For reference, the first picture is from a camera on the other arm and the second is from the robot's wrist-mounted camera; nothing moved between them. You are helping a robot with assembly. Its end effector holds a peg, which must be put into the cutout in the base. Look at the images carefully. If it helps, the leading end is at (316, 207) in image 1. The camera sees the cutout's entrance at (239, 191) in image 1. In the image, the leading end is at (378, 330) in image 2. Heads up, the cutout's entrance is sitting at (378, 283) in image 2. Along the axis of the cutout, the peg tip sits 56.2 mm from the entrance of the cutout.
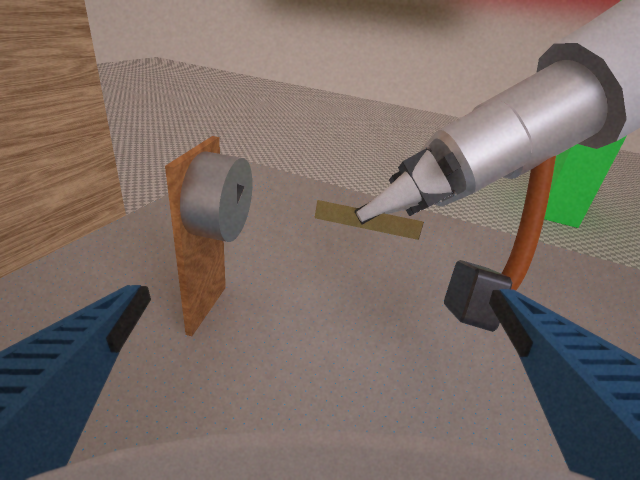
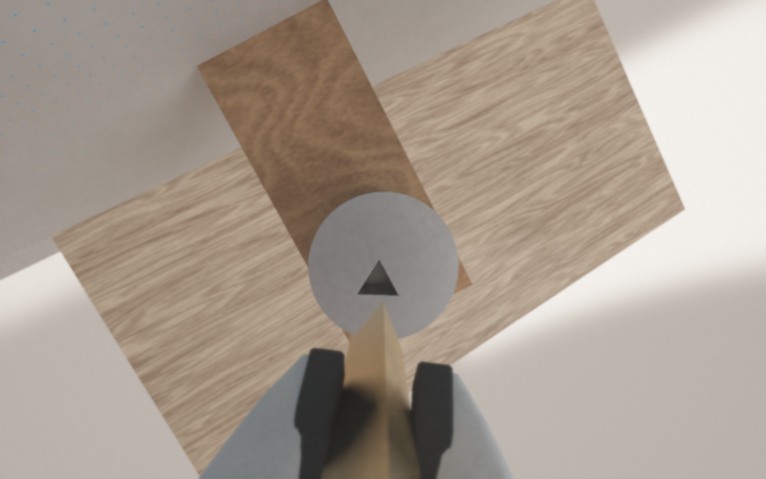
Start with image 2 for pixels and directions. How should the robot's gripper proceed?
Tilt the peg's back end 2° to the right, pivoting on its leading end. Turn it 7° anticlockwise, as seen from its back end. Shift the peg 2 mm to the right. Then push it straight in.
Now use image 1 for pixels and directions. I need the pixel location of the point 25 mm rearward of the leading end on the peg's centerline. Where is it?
(351, 214)
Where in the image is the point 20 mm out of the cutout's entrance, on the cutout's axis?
(266, 197)
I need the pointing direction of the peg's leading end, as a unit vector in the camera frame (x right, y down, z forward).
[-0.97, -0.21, 0.09]
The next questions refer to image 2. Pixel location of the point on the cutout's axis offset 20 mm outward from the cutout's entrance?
(380, 296)
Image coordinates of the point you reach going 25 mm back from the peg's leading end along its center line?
(377, 371)
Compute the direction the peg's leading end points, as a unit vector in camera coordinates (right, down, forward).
[-0.01, -0.07, 1.00]
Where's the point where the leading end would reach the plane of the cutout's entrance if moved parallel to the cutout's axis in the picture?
(372, 282)
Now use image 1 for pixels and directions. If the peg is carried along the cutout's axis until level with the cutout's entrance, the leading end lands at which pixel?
(240, 192)
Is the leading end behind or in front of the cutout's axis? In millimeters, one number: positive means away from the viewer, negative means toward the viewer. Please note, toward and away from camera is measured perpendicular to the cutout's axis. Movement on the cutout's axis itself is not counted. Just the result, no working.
2
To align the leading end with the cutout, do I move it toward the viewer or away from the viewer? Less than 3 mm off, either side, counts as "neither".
neither
